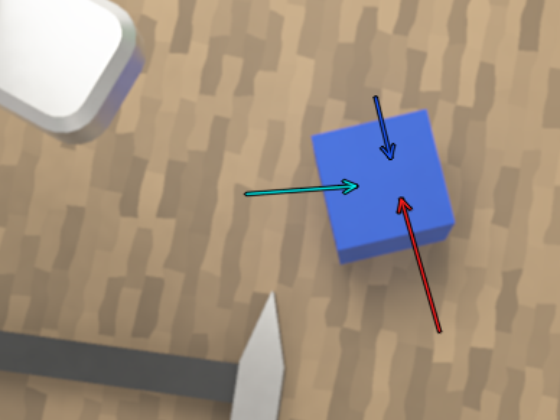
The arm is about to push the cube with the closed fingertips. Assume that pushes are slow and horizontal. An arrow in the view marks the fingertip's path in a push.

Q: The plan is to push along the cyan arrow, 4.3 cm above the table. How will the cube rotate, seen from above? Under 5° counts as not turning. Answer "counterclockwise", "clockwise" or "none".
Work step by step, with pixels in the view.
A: The push goes from (246, 194) to (355, 186).
In the view, it goes mostly right.
The center of mass is at (381, 190). Projected to the push's height, it's at (382, 184).
The push's line passes through the center of mass.
Pushing right, through the center of mass, slides it with almost no turn.
Answer: none
